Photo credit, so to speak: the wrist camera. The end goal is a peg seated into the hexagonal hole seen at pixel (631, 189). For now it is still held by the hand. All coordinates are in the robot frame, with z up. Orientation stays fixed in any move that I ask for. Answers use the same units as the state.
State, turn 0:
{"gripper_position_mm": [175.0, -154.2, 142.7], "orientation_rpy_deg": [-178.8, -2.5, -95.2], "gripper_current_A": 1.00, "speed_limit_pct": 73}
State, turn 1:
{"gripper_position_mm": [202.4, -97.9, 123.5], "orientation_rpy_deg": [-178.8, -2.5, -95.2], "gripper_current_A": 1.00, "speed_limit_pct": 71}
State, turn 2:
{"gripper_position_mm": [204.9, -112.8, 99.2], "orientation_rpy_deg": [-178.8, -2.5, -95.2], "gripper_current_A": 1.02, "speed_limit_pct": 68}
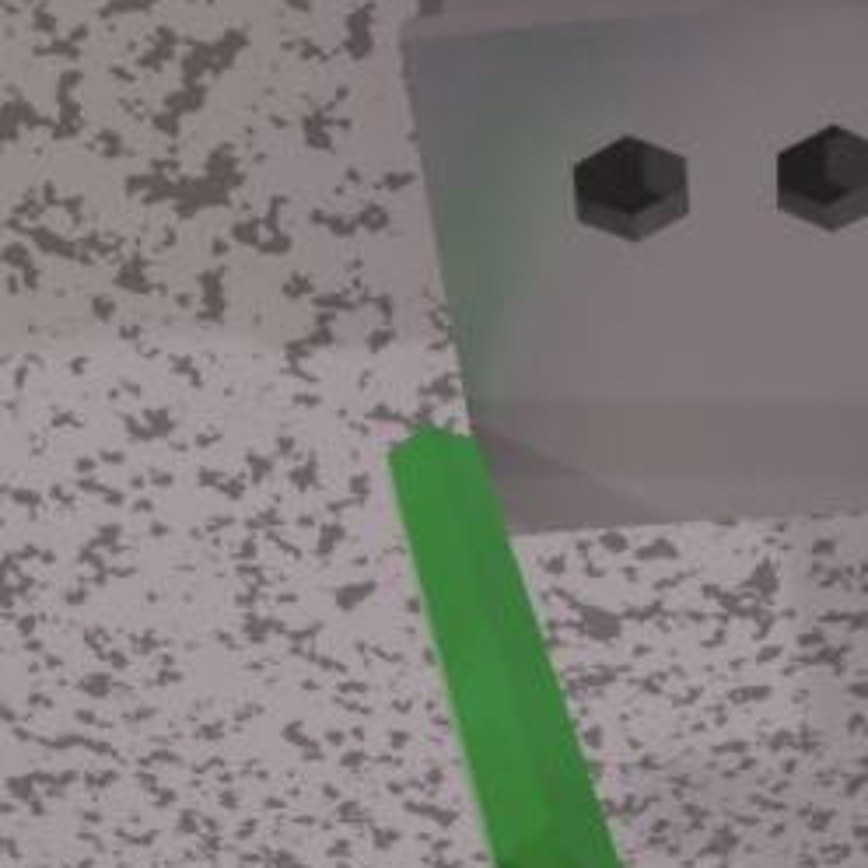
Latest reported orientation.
[-178.8, -2.5, -95.2]
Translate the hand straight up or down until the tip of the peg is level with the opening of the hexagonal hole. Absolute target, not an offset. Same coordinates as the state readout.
[204.9, -112.8, 93.7]
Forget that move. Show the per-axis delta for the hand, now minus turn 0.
[29.9, 41.4, -43.5]
